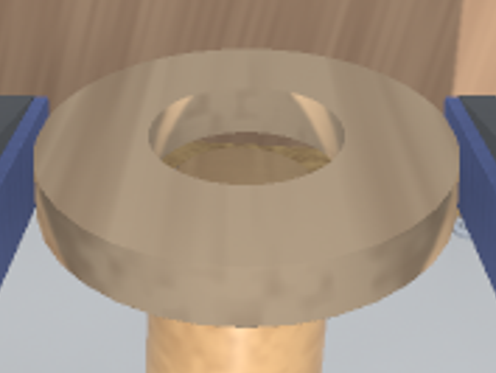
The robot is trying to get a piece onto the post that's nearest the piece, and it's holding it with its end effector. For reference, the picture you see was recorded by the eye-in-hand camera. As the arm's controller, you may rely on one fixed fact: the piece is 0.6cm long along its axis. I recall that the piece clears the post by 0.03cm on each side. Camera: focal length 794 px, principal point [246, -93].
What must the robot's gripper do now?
Tilt the piece's rear end 3 deg right, pivoting on its leading end. Shift the piece 1 mm farther from the camera. Then push it straight on.
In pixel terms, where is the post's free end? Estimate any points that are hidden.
[245, 186]
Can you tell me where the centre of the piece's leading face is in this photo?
[246, 179]
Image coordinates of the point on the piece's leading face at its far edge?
[252, 89]
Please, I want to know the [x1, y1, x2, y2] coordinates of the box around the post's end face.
[169, 147, 320, 234]
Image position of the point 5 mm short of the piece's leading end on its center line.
[246, 140]
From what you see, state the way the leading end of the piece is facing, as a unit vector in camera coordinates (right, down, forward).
[0.00, 0.98, 0.22]
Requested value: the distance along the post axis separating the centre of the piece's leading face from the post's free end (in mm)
2
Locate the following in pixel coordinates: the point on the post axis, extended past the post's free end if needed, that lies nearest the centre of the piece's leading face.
[246, 175]
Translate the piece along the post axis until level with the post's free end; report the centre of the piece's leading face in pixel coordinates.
[245, 191]
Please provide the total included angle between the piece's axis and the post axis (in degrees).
3
